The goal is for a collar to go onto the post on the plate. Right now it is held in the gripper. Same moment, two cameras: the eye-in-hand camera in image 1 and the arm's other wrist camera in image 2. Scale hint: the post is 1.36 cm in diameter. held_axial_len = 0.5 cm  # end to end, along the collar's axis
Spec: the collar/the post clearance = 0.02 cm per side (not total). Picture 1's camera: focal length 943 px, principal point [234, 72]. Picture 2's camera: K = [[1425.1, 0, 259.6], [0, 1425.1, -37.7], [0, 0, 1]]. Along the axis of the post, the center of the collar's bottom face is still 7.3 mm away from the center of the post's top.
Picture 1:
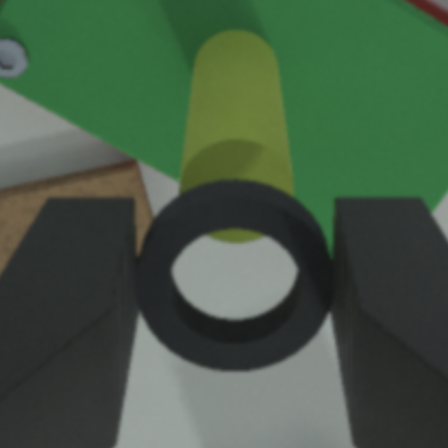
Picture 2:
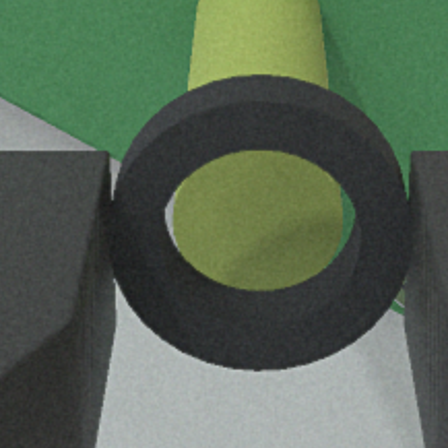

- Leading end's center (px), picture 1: [234, 264]
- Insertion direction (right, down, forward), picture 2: [0.00, -0.32, 0.95]
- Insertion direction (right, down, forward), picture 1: [0.00, -0.32, 0.95]
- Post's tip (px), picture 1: [236, 192]

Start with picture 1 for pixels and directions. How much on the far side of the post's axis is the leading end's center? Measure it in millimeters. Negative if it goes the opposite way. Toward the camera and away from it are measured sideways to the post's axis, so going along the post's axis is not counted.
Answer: 5

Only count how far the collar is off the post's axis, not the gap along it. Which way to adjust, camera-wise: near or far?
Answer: Near.
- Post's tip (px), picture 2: [257, 222]
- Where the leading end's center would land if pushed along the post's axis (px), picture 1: [234, 232]
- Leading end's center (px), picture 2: [260, 206]
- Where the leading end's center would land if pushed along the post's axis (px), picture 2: [260, 161]
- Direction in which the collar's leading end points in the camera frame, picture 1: [0.00, -0.32, 0.95]
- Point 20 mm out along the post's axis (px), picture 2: [257, 371]
